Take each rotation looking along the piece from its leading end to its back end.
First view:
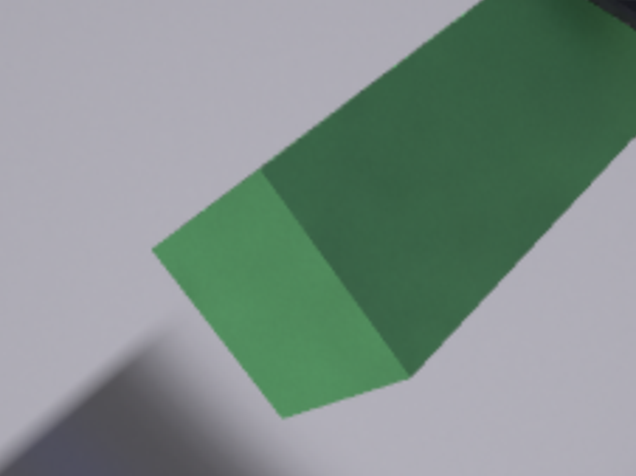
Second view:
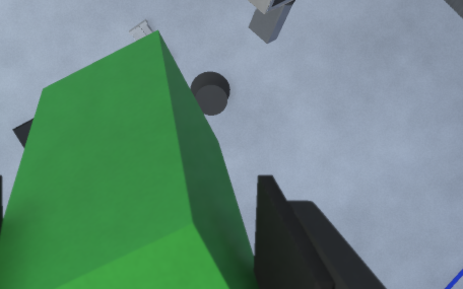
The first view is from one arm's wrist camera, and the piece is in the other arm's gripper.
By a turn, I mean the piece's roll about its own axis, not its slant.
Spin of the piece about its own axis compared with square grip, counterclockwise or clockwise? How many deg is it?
29° clockwise
